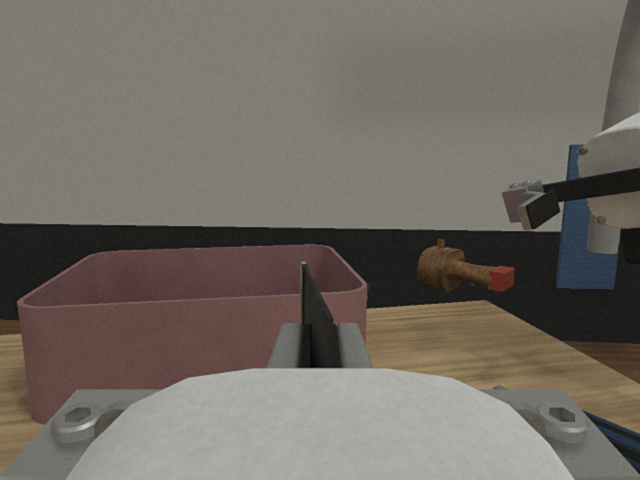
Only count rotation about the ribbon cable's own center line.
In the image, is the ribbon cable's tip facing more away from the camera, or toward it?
away
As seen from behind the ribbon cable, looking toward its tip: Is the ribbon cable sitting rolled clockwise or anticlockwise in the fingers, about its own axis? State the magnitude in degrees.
clockwise, 1°
